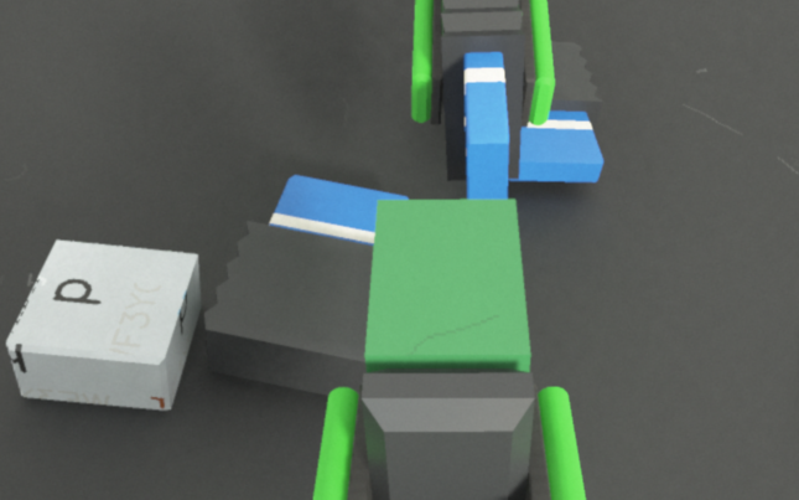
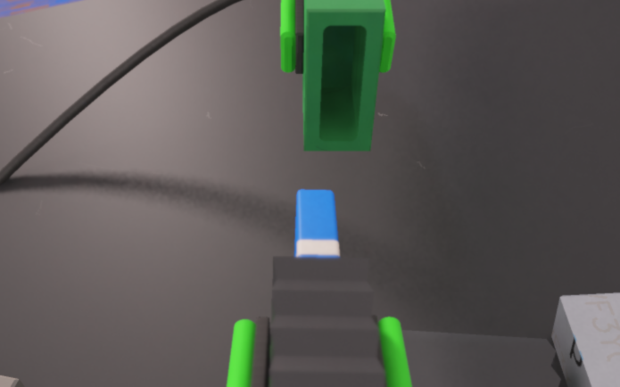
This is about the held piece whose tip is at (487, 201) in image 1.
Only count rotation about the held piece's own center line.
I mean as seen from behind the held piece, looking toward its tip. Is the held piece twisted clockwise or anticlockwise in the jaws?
Clockwise
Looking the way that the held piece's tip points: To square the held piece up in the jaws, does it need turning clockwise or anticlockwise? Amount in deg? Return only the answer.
Anticlockwise, 4 deg
